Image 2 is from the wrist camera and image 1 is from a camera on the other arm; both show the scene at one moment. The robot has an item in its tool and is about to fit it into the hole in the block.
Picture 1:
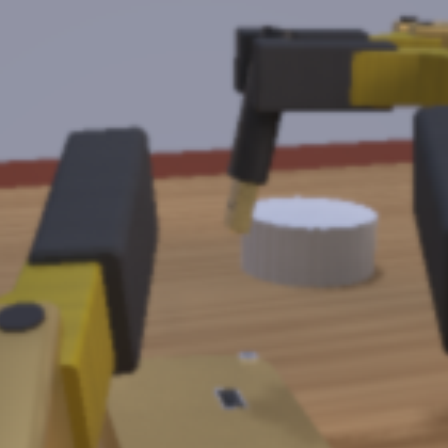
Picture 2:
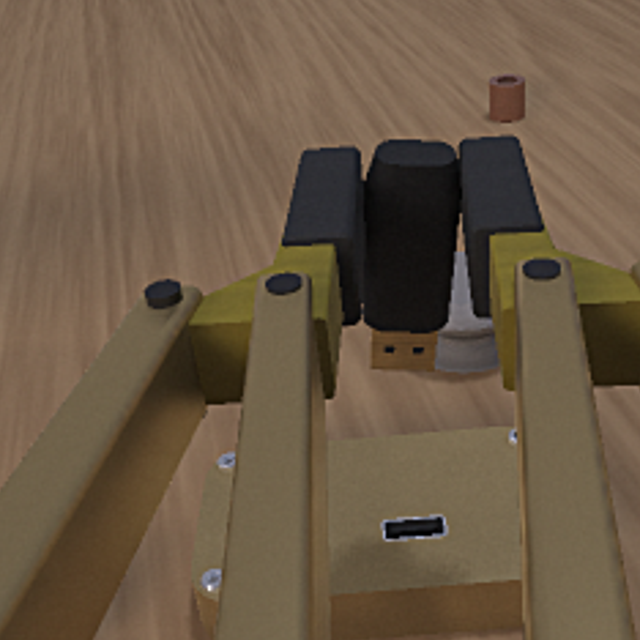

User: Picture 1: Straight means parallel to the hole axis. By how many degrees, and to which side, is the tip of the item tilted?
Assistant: 10° to the left
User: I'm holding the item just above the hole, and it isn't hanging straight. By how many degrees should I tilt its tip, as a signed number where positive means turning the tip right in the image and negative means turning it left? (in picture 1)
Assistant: 10°
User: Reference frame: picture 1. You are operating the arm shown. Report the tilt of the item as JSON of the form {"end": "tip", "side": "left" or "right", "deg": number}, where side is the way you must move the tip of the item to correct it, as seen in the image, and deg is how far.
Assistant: {"end": "tip", "side": "right", "deg": 10}
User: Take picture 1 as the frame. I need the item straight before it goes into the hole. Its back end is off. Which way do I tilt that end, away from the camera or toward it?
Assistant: Toward the camera.
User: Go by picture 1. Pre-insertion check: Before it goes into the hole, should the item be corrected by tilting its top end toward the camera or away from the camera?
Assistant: Its top end should be tilted 8° toward the camera.
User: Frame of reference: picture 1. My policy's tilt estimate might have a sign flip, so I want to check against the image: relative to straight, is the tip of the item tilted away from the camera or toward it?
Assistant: The tip is tilted toward the camera.
